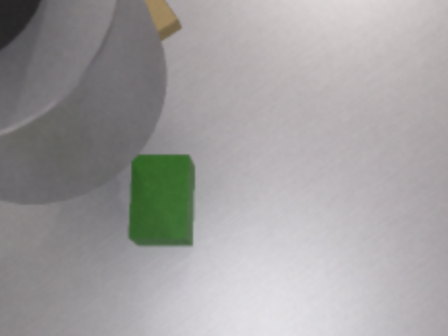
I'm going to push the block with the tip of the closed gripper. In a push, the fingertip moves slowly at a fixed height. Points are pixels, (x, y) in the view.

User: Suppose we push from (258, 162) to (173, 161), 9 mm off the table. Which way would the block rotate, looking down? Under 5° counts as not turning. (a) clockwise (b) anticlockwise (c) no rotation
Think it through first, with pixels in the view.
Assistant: In the view, it goes mostly left.
The center of mass is at (163, 201).
The push's line passes above the center of mass.
Pushing left, above the center of mass, turns it counterclockwise.
Answer: b
